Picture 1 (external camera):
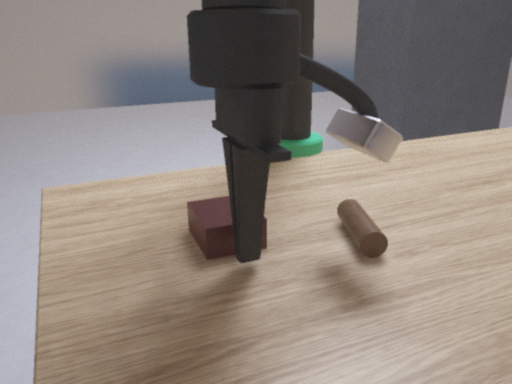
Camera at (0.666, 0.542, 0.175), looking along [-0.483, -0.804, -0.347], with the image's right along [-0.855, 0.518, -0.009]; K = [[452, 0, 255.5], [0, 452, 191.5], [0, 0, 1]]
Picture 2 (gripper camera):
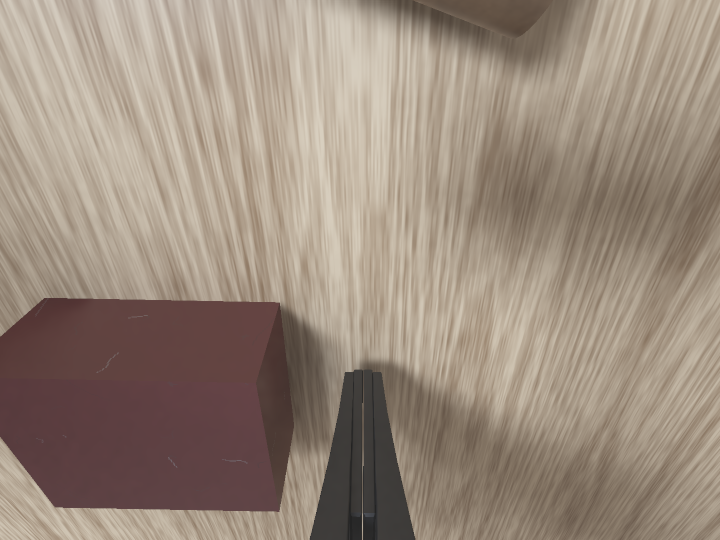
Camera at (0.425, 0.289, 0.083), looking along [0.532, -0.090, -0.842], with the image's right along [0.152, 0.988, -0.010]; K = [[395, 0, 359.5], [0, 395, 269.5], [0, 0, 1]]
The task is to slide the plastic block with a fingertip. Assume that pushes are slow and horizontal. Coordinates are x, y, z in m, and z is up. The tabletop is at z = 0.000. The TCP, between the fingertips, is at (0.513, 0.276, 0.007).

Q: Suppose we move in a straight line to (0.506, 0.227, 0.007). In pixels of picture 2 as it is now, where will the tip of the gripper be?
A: (189, 388)

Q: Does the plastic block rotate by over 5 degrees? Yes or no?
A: No
